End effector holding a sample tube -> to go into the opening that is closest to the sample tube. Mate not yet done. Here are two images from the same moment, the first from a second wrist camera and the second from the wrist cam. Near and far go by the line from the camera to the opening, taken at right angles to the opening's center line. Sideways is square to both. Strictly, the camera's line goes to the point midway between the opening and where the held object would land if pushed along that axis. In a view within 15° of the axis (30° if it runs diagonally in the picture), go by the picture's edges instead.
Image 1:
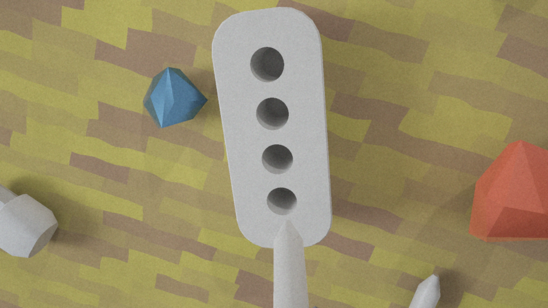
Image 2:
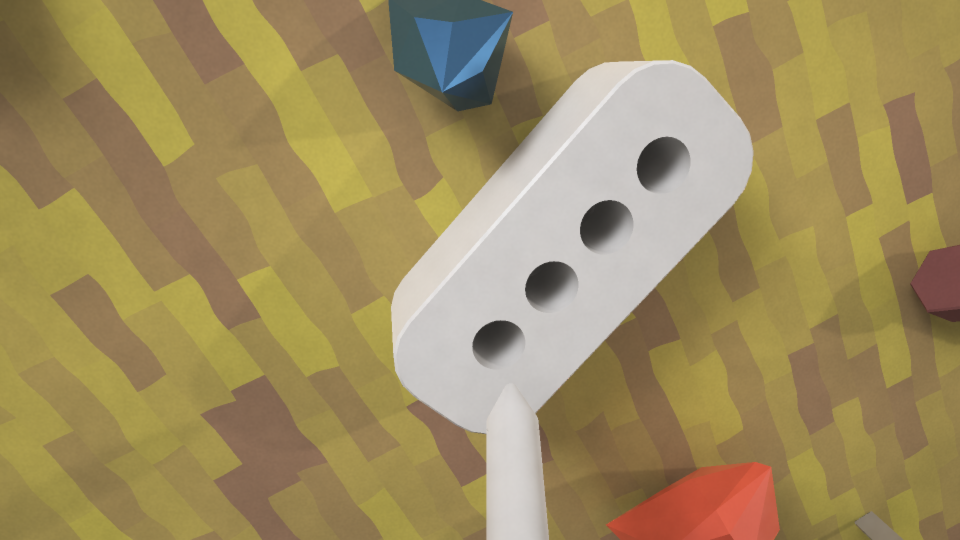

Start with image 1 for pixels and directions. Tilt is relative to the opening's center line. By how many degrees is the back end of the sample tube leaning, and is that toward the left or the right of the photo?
9.9°, toward the right.

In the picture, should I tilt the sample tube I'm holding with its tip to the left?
No

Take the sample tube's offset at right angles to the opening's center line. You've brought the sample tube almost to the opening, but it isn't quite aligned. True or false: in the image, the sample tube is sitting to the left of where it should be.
False

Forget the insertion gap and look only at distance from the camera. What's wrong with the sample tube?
Too far from the camera.

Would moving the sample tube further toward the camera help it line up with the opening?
Yes

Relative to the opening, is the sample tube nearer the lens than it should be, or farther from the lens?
Farther

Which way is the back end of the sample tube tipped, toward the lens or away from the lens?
Away from the lens

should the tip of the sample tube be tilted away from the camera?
yes
